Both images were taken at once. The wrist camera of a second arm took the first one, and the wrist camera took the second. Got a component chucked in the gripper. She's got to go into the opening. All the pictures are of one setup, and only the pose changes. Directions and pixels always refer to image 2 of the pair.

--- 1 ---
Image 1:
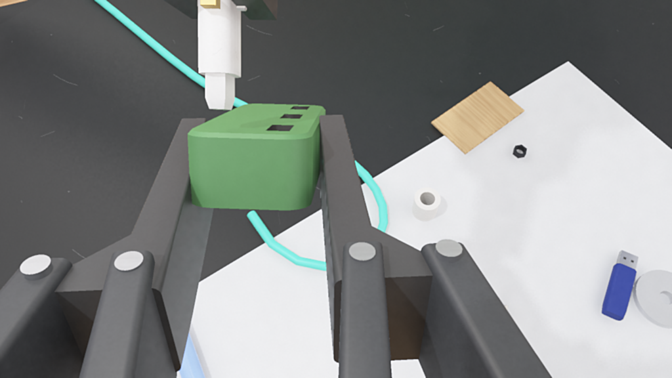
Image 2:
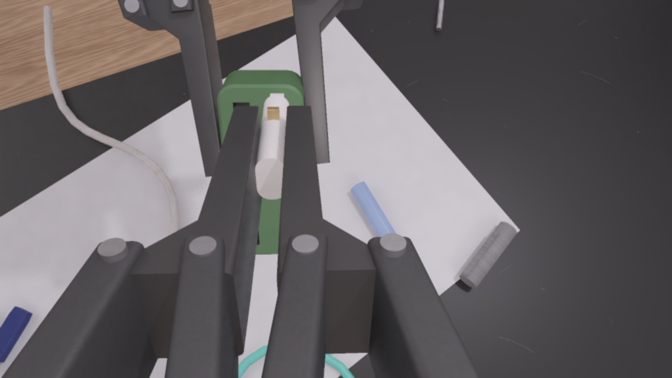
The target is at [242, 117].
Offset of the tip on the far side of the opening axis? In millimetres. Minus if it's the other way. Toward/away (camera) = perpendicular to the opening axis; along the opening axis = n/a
-9.3
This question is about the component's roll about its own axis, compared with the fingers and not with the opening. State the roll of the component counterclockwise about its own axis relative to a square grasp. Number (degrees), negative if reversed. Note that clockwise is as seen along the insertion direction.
0
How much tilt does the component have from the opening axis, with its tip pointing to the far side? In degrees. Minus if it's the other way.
-7
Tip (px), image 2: [278, 103]
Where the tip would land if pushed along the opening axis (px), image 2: [279, 98]
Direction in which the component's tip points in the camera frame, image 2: [-0.04, -0.60, 0.80]

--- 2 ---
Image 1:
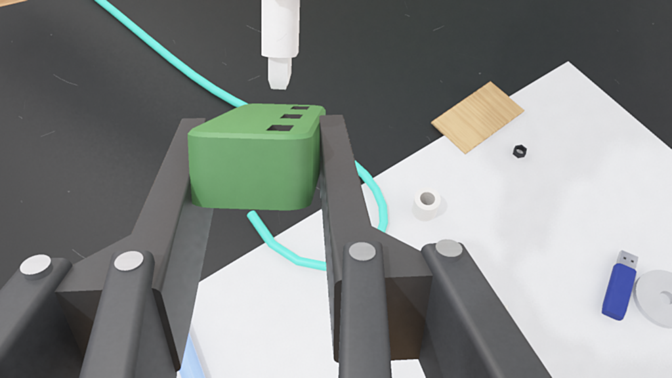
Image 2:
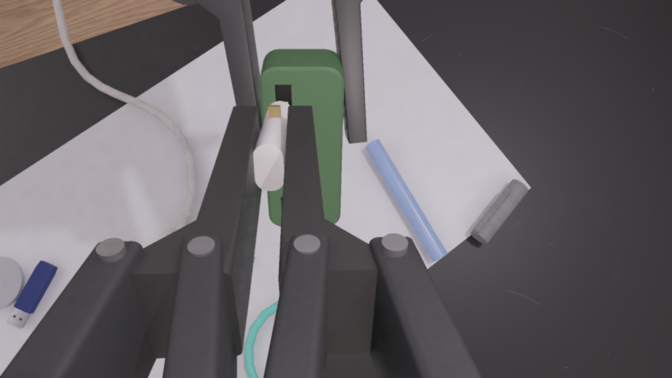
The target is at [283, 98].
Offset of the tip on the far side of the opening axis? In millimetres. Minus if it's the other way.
0.4
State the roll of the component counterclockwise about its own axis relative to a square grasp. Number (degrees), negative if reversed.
1
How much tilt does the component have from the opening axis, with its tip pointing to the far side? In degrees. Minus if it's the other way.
8
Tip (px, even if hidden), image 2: [282, 113]
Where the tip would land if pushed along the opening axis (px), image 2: [284, 100]
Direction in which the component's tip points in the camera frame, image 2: [0.00, -0.46, 0.89]
